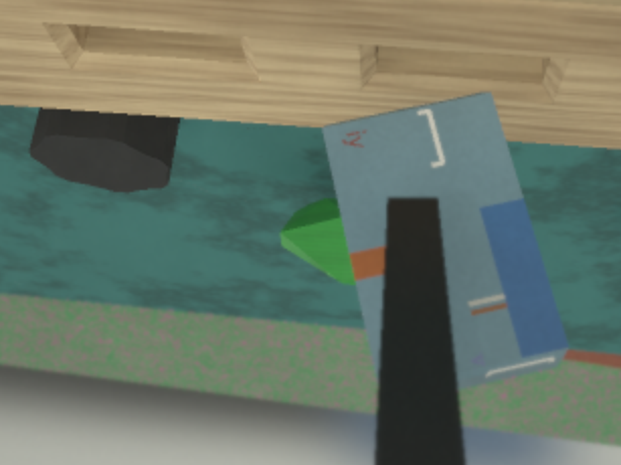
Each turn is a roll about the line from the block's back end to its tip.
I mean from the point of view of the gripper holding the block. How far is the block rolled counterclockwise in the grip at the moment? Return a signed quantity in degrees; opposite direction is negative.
2
